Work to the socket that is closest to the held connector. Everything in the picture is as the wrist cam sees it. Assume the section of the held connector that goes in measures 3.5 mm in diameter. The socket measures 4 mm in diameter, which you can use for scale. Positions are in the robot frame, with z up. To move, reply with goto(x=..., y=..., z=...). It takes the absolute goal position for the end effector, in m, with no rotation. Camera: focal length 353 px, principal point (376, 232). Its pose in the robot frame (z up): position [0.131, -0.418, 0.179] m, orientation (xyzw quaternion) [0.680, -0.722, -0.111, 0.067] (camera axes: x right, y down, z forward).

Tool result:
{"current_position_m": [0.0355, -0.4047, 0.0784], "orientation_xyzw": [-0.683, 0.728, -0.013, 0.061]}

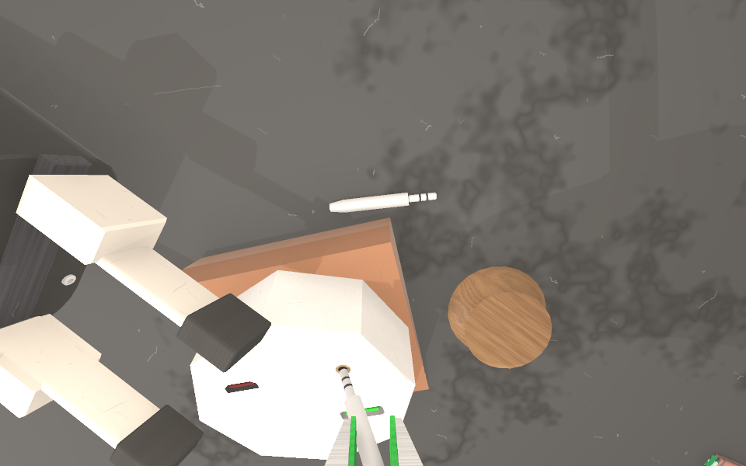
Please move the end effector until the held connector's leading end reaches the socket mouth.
goto(x=0.0356, y=-0.4047, z=0.0779)
